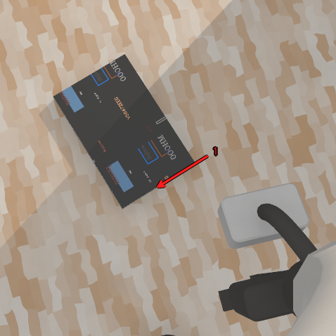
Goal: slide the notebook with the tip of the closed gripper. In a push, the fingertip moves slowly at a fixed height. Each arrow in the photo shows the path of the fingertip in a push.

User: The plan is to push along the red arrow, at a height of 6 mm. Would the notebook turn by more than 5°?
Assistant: Yes
